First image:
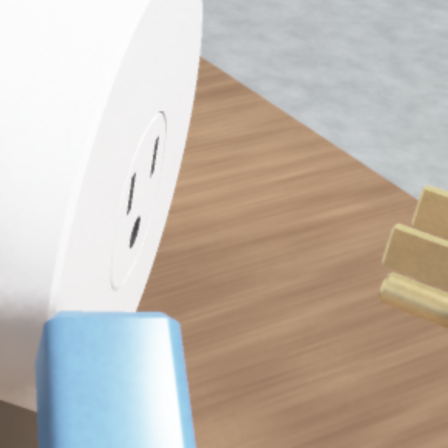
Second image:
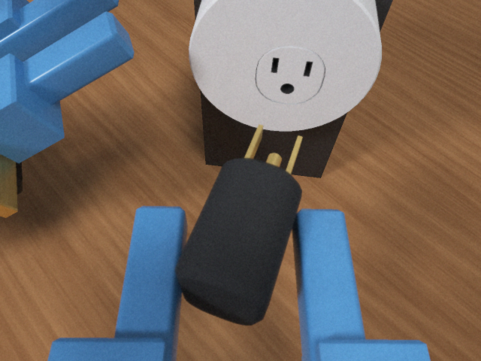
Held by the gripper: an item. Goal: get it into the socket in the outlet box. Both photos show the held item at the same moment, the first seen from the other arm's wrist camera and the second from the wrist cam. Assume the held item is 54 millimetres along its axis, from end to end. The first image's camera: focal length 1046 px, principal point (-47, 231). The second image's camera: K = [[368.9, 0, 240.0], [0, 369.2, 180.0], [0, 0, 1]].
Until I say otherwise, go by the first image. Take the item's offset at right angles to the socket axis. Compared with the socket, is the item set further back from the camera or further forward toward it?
Further forward

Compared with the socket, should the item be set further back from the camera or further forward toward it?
Further back

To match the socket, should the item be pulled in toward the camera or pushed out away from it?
Pushed out

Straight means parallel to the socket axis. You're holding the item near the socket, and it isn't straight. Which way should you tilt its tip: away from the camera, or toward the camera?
toward

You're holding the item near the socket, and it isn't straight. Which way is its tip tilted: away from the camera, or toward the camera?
away

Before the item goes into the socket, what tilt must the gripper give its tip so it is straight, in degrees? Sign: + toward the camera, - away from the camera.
+11°

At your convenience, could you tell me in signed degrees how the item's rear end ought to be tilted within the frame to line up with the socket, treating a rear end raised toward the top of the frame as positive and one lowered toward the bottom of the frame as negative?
+7°

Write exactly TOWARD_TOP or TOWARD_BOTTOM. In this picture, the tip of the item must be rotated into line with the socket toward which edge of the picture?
TOWARD_BOTTOM

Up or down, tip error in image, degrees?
Up 7°

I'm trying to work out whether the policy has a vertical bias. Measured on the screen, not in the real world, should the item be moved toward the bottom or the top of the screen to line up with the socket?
Bottom

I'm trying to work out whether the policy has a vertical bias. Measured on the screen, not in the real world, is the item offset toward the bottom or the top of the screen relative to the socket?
Top
